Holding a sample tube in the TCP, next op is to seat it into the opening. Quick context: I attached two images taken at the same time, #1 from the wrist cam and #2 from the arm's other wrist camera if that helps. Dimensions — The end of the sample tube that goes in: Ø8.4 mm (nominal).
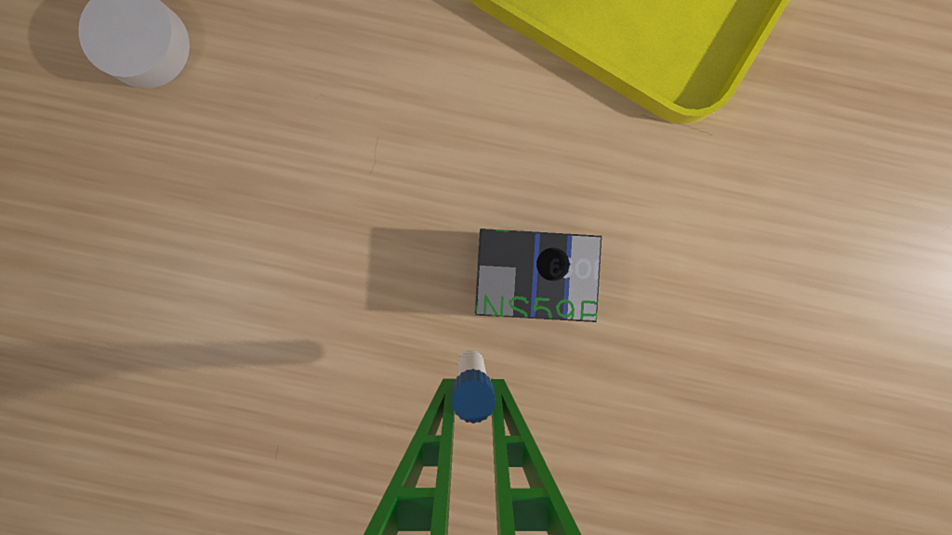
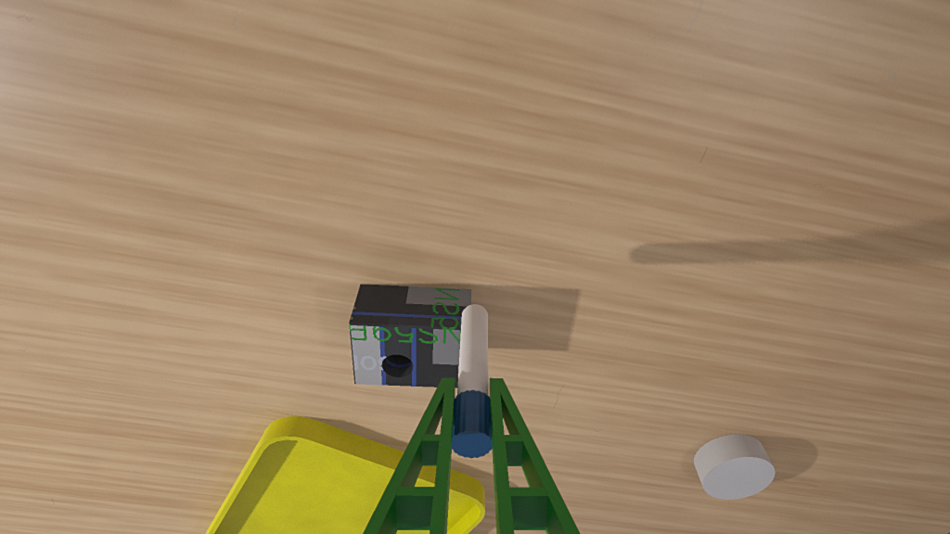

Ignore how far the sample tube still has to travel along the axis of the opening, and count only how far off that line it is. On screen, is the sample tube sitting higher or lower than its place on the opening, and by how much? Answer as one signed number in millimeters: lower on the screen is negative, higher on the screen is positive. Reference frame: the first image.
-32.6 mm
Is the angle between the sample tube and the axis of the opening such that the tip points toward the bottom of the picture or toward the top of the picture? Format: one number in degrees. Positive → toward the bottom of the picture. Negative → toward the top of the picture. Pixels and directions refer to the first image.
0
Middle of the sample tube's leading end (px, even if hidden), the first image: [471, 362]
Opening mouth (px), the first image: [553, 264]
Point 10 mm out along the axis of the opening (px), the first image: [557, 264]
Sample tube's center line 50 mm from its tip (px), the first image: [473, 400]
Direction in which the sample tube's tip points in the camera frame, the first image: [-0.03, -0.01, 1.00]
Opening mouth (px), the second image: [397, 366]
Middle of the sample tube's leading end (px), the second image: [474, 313]
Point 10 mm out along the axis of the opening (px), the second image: [394, 386]
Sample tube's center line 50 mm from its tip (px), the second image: [471, 439]
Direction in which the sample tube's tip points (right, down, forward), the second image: [0.01, -0.56, 0.83]
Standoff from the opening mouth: 9.2 mm
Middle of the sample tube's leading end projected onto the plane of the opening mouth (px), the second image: [474, 296]
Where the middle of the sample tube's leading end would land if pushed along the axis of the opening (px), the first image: [471, 357]
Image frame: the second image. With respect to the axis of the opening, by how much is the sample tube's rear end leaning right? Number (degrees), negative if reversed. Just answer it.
-1
